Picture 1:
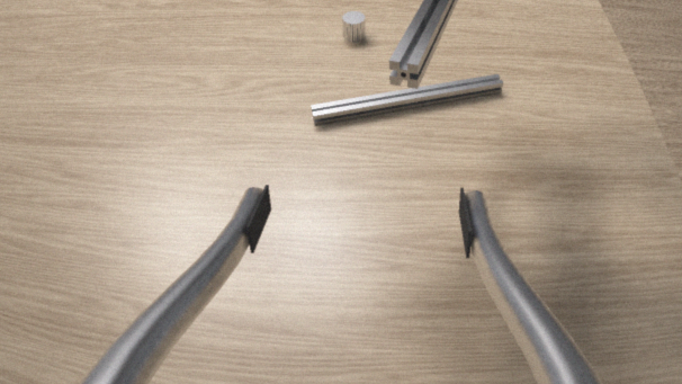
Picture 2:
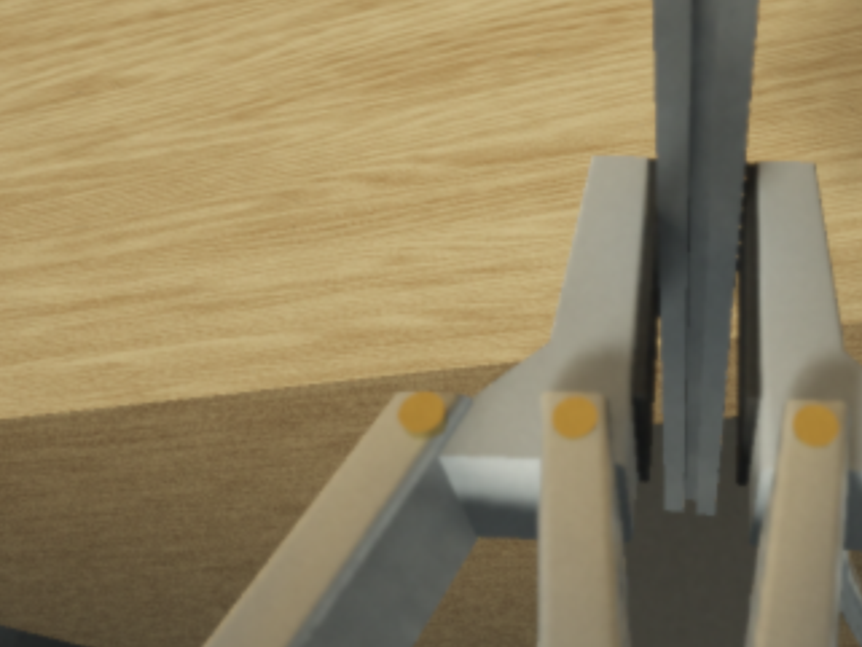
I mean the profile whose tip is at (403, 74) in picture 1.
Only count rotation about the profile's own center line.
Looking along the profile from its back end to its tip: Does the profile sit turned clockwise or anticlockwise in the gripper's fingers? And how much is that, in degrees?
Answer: clockwise, 4°

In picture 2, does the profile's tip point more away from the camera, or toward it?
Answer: away
